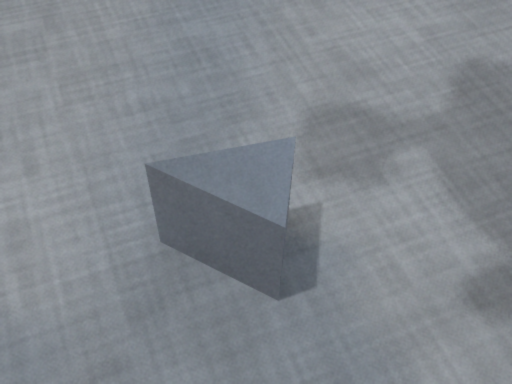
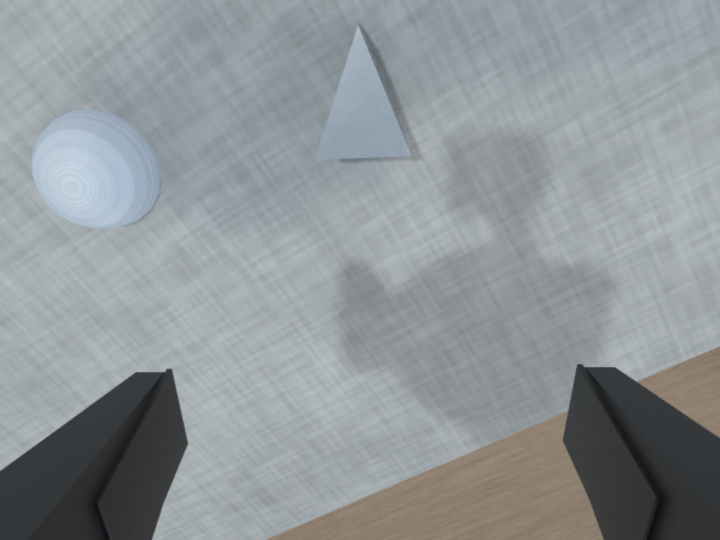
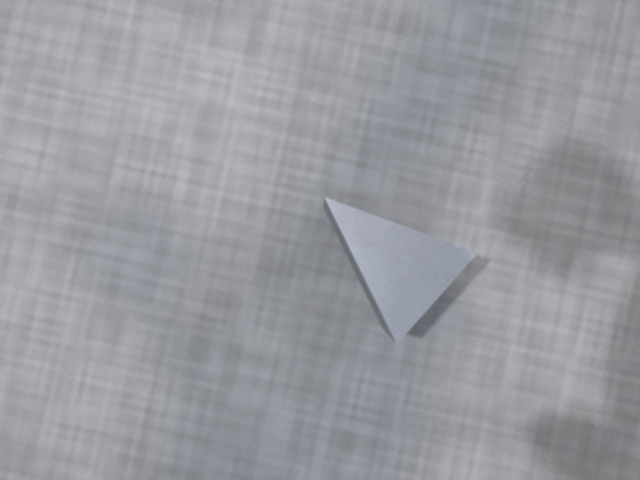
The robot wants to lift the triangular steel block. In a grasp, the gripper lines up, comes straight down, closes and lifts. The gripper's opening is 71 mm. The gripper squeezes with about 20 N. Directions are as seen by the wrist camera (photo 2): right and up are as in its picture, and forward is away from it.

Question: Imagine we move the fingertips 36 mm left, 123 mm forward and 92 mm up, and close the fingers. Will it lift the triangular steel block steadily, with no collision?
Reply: No.

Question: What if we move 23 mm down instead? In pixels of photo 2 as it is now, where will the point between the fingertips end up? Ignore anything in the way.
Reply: [373, 532]

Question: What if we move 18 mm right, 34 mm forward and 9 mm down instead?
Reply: [444, 407]

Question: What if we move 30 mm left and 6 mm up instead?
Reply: [209, 374]
